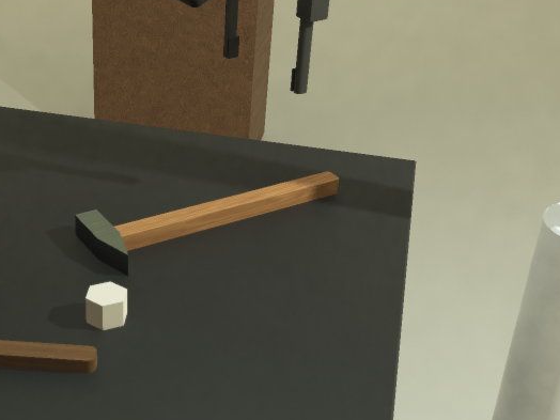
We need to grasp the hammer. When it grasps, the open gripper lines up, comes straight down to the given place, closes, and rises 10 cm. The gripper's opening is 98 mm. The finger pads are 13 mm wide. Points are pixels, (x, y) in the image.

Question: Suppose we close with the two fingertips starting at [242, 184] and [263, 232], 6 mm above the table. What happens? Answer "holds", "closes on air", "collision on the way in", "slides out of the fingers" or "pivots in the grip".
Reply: pivots in the grip
